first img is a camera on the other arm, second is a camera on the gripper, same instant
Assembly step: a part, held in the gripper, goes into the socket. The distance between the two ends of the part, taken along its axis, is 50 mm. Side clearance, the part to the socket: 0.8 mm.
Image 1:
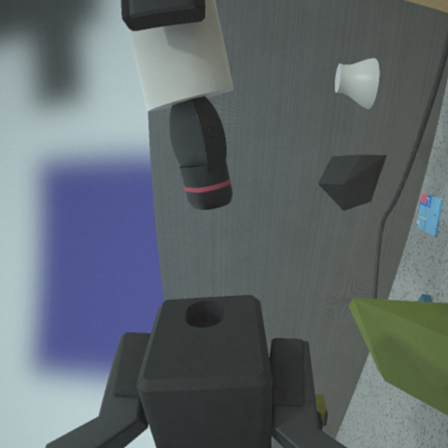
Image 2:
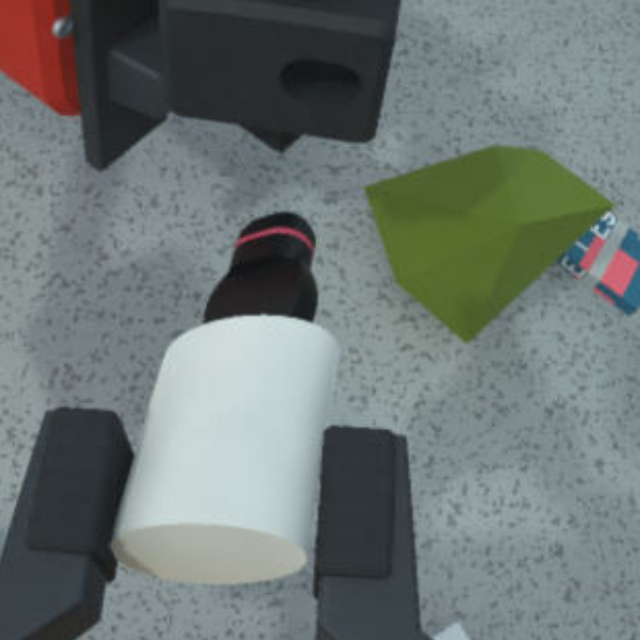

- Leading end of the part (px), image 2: [278, 232]
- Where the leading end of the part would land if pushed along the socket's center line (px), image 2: [309, 98]

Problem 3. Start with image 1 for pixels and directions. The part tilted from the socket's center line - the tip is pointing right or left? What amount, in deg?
Right, 9 degrees

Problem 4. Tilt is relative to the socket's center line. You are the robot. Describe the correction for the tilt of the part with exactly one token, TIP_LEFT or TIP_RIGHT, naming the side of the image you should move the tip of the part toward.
TIP_LEFT

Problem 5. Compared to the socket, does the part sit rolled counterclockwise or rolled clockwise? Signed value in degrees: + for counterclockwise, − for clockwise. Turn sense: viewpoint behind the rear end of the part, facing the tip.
+33

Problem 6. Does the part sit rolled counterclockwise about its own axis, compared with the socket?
Yes

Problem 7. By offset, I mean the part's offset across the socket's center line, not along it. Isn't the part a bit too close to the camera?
Yes

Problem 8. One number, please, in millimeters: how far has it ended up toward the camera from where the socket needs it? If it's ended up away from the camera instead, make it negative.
+2 mm
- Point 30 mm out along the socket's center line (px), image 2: [287, 231]
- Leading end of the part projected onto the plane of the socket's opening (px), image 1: [219, 315]

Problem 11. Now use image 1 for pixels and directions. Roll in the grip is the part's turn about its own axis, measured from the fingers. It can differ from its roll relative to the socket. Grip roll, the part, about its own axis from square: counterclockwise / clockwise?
Counterclockwise
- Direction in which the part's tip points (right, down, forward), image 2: [0.14, -0.82, 0.55]
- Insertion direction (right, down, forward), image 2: [0.16, -0.90, 0.41]

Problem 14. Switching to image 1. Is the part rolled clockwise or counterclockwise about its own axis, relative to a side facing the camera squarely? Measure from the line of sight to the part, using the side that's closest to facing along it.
Counterclockwise
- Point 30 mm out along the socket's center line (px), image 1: [193, 192]

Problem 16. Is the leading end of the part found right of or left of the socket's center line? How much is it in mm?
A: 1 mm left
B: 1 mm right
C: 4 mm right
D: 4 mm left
C

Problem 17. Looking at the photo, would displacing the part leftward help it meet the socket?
Yes
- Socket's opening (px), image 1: [204, 313]
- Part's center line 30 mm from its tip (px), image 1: [180, 66]
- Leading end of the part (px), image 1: [211, 204]
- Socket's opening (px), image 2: [320, 83]
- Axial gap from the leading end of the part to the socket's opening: 28 mm
